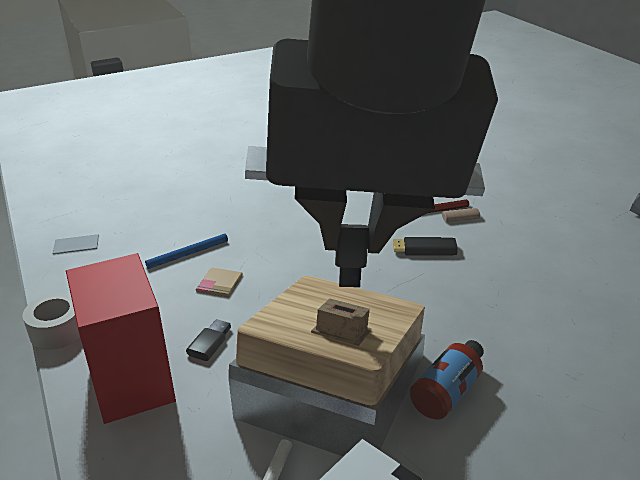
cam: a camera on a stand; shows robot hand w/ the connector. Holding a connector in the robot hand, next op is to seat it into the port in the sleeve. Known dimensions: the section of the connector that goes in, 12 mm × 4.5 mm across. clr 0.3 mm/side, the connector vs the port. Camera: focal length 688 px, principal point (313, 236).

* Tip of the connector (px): (349, 285)
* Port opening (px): (343, 309)
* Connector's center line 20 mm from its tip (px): (351, 252)
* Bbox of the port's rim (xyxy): [332, 304, 355, 313]
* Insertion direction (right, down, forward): [-0.08, 0.94, 0.34]
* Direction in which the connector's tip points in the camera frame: [-0.04, 0.96, 0.27]
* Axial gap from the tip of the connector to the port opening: 14 mm
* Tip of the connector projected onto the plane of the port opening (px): (346, 308)
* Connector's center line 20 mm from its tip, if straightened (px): (352, 253)
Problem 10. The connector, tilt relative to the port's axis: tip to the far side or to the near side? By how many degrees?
4° to the near side
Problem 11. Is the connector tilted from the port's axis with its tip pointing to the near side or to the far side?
Near side
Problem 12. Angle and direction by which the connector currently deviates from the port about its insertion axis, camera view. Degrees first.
25° counterclockwise
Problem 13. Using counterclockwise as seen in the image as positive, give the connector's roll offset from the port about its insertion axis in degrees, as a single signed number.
25
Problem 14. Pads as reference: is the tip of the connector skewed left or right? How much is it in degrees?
2° right
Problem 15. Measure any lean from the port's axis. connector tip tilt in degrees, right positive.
2
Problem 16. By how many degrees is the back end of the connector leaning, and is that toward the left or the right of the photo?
2°, toward the left.
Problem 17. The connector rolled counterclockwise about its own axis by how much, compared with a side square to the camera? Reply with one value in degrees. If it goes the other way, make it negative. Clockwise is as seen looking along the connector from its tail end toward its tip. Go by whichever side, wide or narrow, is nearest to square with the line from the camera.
+6
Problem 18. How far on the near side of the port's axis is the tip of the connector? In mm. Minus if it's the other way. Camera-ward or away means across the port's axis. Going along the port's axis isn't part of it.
-1
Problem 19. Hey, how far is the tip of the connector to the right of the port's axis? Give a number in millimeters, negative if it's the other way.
+2
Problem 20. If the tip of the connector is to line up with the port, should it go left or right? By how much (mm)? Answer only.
2 mm left
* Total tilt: 4°
